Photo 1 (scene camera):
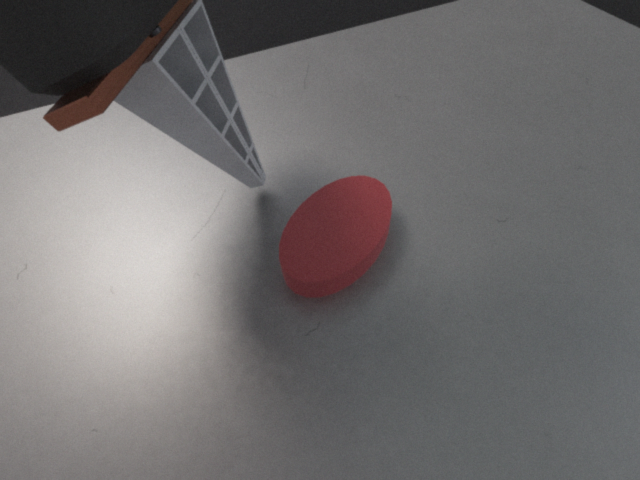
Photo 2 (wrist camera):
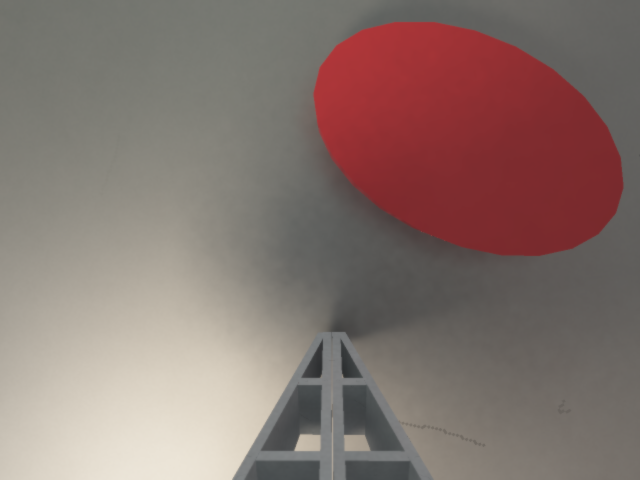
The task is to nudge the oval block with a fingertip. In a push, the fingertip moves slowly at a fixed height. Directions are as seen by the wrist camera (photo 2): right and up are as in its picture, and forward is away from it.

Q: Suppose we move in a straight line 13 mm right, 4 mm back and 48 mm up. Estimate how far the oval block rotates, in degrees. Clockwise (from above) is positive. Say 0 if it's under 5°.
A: 26

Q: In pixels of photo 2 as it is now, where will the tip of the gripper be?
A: (390, 134)

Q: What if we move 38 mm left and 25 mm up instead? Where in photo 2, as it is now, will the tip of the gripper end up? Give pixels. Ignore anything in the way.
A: (164, 238)

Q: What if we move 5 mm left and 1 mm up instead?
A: (307, 340)

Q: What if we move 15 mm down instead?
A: (331, 411)
